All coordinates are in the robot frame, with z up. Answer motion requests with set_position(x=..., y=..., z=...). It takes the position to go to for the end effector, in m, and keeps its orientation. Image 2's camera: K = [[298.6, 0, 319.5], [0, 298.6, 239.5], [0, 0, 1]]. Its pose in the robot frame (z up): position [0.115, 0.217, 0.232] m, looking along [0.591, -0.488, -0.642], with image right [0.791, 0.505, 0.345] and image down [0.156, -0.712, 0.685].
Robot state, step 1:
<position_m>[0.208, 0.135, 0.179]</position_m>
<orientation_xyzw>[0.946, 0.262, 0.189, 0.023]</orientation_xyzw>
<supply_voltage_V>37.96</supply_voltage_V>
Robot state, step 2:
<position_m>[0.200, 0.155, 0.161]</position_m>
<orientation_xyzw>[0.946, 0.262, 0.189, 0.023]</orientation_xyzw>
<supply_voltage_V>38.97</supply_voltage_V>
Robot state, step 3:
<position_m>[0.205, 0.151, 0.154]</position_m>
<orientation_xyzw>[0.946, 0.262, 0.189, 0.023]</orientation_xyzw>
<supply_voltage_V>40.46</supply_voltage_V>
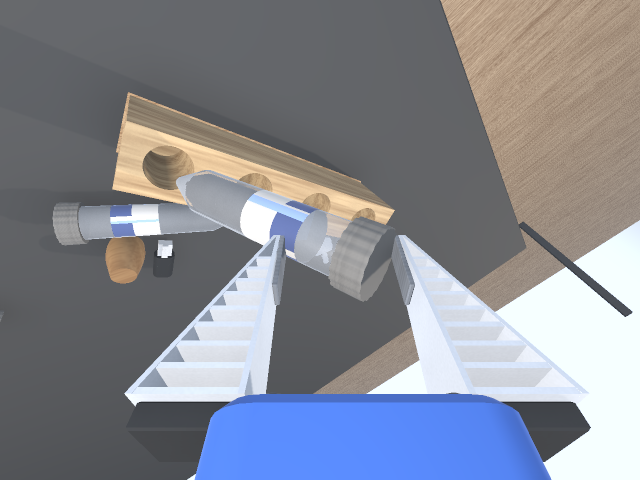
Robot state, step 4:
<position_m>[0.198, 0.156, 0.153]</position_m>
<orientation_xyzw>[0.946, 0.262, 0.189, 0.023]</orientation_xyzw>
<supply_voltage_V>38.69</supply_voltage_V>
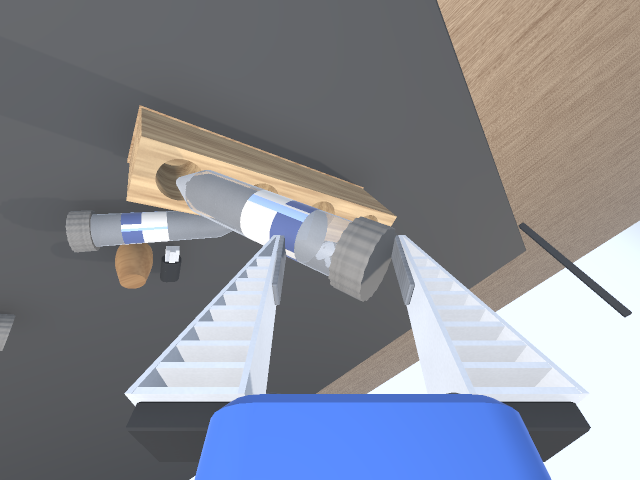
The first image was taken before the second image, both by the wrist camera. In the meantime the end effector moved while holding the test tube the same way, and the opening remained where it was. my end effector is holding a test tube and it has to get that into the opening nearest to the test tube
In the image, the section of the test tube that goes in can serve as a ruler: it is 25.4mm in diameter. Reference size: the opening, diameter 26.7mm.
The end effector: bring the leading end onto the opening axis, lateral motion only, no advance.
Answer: set_position(x=0.198, y=0.156, z=0.153)
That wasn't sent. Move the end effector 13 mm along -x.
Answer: set_position(x=0.185, y=0.156, z=0.153)
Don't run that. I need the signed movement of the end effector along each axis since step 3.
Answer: [-0.007, 0.005, -0.001]
